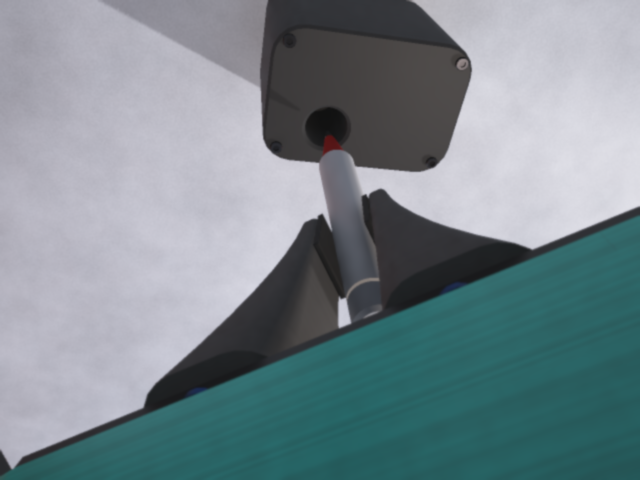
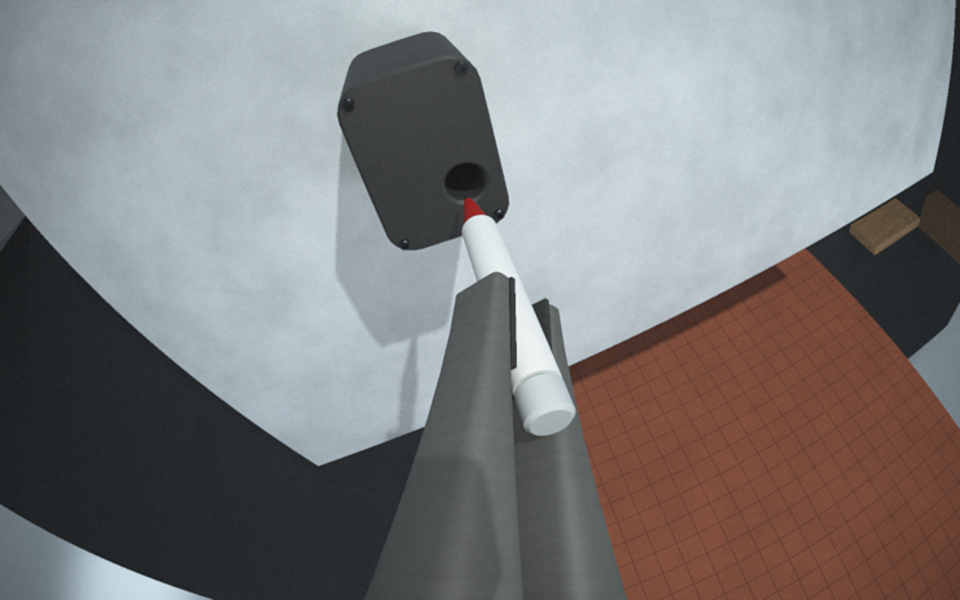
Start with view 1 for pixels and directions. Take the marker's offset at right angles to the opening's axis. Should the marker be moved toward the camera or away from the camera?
away from the camera
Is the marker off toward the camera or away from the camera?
toward the camera
